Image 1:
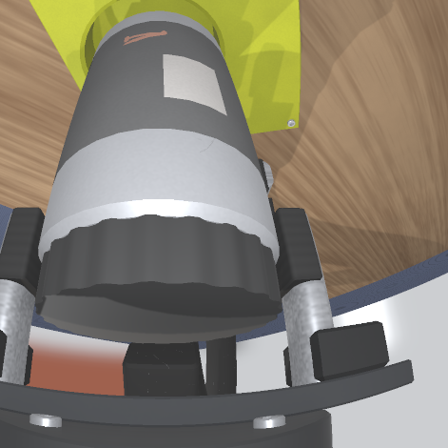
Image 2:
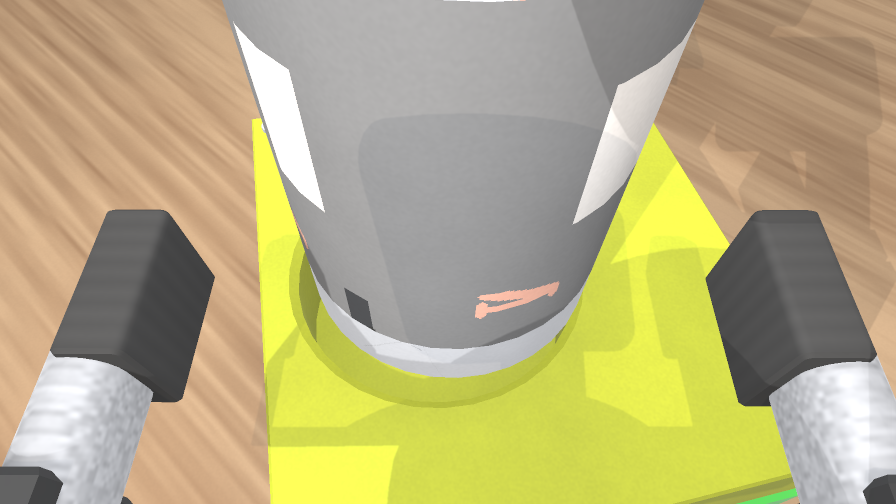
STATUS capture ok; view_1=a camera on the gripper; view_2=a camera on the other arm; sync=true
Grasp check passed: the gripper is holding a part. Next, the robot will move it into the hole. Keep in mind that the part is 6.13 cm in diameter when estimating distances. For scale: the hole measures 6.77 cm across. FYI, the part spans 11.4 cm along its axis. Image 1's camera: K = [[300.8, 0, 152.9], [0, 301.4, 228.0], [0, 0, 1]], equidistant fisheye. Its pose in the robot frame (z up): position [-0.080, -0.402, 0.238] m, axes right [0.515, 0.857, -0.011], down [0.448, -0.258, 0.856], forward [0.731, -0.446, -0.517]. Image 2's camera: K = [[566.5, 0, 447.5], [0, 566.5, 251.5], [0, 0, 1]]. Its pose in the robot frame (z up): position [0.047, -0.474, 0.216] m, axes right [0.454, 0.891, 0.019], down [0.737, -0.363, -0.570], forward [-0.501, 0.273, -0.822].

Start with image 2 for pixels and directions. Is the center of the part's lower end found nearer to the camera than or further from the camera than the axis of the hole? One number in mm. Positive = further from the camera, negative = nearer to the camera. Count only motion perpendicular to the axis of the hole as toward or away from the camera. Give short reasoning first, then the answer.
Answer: Image 2: leading end at (449, 255), hole at (437, 265)
Image 1: leading end at (158, 69), hole at (152, 58)
Let g be the gap along the axis, d the offset away from image 2's camera, and s the offset to the right in image 2
s ≈ 3.0 mm
In image 2 it looks 2.2 mm out along the axis: 0.55 g + 0.83 d - 0.02 s = 2.2
In image 1 it looks 5.3 mm out along the axis: 0.45 g - 0.89 d - 0.08 s = 5.3
Solving: g = 7.7 mm, d = -2.4 mm
Answer: -2.4

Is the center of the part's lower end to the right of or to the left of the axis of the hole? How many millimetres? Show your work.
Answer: Leading end at (449, 255), hole at (437, 265)
Gap along the axis ≈ 7.7 mm
Pushed straight in, it lands at (449, 273)
Its miss has a component of 12.3 px to the right
Scale that way ≈ 4.09 px/mm
Offset = 12.3 / 4.09 = 3.0 mm
Answer: Right, 3.0 mm

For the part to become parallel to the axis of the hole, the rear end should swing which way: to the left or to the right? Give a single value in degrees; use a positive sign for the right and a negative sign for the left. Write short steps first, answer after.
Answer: Leading end at (449, 255)
50 mm back along its center line: (456, 78)
If it were straight, that would be at (456, 78)
The difference has a component of 0.0 px to the right
At about 6.27 px/mm, that's 0.0 / 6.27 = 0.0 mm
Its rear end leans asin(0.0 / 50) = 0° that way
Answer: 0
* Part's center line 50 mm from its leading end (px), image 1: (158, 136)
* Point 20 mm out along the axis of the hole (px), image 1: (151, 77)
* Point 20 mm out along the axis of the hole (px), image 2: (437, 214)
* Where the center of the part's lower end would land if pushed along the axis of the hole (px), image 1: (158, 62)
